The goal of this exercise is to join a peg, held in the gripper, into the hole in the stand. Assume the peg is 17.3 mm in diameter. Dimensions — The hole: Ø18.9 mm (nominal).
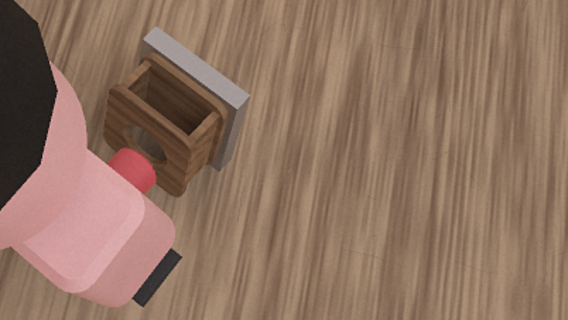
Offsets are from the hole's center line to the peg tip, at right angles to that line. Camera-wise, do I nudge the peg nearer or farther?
farther
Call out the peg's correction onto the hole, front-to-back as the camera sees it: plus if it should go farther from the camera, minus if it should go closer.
+11.9 mm
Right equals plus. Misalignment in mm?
3.2 mm
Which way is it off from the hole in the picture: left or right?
Right
